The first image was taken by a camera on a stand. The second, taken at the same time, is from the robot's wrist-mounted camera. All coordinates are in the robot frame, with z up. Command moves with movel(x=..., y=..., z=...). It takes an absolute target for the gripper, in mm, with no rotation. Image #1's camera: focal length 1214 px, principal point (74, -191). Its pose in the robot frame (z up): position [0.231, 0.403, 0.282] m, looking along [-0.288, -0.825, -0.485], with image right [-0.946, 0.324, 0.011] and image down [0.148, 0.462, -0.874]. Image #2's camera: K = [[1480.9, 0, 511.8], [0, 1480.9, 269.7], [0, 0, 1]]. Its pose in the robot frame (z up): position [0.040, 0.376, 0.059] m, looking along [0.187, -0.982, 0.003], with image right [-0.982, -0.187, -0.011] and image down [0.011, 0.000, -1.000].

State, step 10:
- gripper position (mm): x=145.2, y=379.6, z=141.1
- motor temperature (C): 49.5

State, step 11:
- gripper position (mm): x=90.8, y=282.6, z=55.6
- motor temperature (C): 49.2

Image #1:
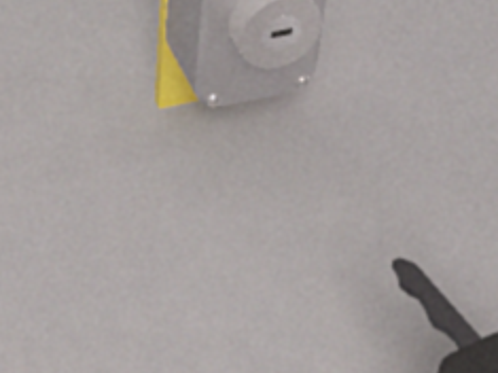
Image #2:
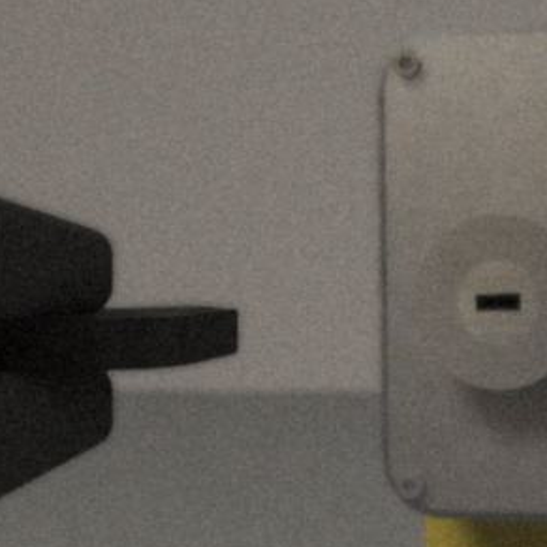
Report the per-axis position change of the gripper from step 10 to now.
x=-54.4, y=-97.0, z=-85.5
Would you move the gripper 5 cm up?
movel(x=90.8, y=282.6, z=105.6)
